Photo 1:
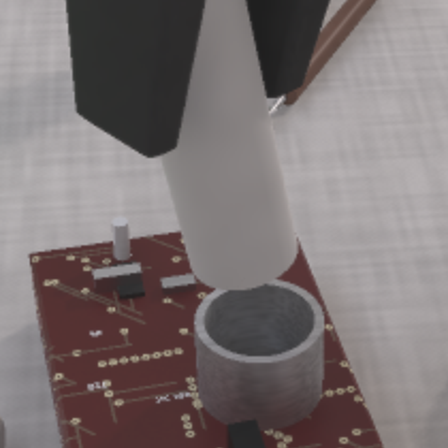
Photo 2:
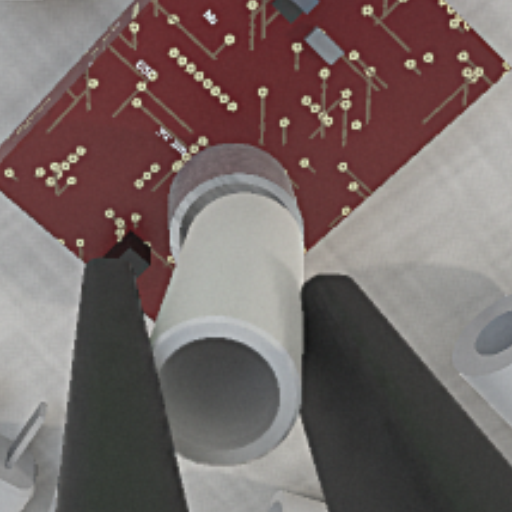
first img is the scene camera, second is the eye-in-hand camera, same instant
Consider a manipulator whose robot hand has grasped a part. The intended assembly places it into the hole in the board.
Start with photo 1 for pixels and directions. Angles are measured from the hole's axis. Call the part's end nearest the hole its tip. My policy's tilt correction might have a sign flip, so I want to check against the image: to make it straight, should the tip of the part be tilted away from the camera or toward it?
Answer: The tip should be tilted toward the camera.
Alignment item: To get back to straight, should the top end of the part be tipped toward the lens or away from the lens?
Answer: The top end should be tipped 2° away from the lens.
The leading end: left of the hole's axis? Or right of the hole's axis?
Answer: Left
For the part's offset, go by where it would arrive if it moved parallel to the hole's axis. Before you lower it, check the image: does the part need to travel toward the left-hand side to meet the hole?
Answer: No
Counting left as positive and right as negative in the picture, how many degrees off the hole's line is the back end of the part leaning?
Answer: 10°
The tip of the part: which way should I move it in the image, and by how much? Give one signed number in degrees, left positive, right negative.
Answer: 10°
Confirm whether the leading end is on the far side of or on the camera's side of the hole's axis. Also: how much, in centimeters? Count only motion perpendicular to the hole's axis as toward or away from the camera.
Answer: Far side, 0.21 cm
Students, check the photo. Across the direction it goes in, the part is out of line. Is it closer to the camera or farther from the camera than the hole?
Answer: Farther
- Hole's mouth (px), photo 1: (259, 319)
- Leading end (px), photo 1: (244, 253)
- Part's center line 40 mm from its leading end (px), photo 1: (197, 63)
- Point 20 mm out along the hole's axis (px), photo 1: (258, 230)
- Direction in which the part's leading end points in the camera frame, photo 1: [0.13, 0.74, 0.66]
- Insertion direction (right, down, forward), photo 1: [-0.03, 0.77, 0.63]
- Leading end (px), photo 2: (243, 249)
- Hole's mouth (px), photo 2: (236, 236)
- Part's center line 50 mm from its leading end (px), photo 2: (223, 362)
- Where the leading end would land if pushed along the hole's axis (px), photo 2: (238, 218)
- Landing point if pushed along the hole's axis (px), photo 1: (245, 312)
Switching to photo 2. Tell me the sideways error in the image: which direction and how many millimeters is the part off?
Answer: Right, 0.9 mm
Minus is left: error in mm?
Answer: 0.9 mm
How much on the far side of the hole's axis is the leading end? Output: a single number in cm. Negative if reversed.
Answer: -0.31
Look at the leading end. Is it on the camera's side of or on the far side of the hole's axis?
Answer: Camera's side
